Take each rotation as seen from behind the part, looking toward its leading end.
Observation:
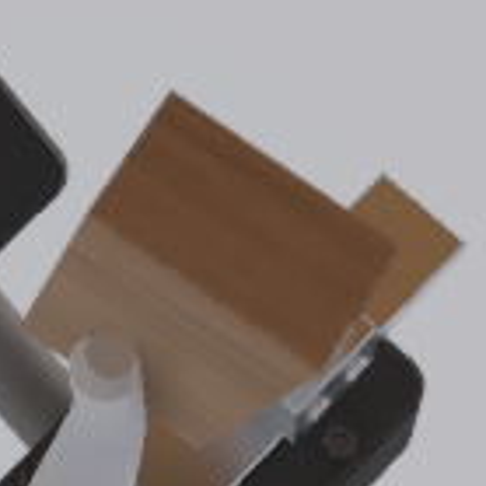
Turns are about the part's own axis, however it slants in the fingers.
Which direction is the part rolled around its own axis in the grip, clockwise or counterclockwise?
clockwise
